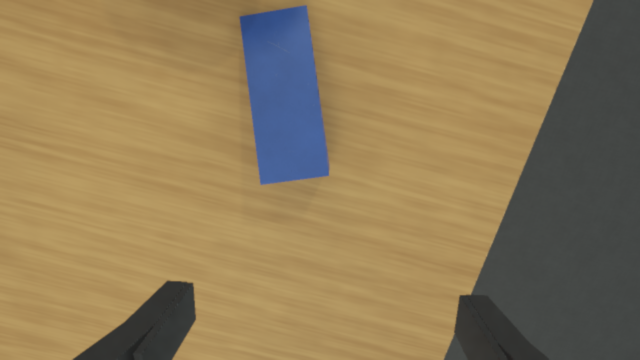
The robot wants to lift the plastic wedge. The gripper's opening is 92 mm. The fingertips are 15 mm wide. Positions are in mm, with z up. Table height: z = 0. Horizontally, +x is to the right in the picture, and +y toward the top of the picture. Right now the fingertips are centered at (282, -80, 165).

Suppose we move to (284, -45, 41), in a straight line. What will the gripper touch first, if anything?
Nothing

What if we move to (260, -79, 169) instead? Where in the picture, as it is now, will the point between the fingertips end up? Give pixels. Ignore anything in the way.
(261, 310)

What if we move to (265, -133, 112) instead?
(296, 331)

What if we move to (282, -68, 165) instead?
(324, 275)
